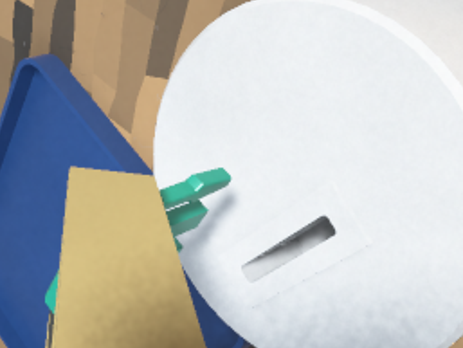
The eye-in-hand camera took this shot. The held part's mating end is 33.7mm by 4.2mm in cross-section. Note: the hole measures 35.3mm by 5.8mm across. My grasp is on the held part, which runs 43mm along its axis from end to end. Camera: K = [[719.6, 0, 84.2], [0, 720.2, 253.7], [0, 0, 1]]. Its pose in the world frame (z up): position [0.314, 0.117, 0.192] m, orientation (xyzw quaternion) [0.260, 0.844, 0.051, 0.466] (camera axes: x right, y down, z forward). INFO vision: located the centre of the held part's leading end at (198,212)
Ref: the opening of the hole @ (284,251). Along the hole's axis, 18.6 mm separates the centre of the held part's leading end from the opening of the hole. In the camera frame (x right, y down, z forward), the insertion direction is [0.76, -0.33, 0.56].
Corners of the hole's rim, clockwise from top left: (239,267), (325,213), (338,233), (249,284)
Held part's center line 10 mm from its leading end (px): (173,223)
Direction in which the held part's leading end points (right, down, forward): [0.74, -0.30, 0.61]
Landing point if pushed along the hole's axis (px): (244,192)
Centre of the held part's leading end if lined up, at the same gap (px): (240,275)
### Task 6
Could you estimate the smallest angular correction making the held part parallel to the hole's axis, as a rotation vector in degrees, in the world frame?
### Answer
[0, 4, 0]
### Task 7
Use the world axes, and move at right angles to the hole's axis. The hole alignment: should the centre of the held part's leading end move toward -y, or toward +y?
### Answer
+y
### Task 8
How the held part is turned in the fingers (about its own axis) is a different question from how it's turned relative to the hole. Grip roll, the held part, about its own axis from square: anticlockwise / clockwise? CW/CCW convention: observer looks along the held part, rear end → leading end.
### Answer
Clockwise
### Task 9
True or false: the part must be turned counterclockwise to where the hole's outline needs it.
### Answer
False
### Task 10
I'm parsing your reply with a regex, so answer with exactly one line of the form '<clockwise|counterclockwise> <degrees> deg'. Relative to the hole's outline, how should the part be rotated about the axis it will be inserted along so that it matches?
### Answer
clockwise 14 deg
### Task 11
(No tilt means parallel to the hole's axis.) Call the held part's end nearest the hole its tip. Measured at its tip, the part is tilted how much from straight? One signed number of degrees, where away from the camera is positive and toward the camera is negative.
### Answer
+3°
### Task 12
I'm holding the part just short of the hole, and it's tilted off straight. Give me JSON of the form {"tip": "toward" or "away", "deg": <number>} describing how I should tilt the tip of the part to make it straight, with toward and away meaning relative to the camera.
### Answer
{"tip": "toward", "deg": 3}
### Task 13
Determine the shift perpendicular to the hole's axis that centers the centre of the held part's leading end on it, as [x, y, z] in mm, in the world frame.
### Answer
[-1.2, 19.3, 0.0]
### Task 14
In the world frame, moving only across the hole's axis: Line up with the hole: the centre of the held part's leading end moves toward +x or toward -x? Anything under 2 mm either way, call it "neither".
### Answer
neither
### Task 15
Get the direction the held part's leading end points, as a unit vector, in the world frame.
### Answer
[0.06, 0.00, -1.00]
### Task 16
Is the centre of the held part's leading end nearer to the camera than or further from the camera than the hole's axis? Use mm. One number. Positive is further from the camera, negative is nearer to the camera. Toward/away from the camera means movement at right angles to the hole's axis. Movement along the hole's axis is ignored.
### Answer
3.2
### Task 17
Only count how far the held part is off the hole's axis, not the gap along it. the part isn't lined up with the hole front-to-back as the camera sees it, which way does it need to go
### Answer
forward, toward the camera
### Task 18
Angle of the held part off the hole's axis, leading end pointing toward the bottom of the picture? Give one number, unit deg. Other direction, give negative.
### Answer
1
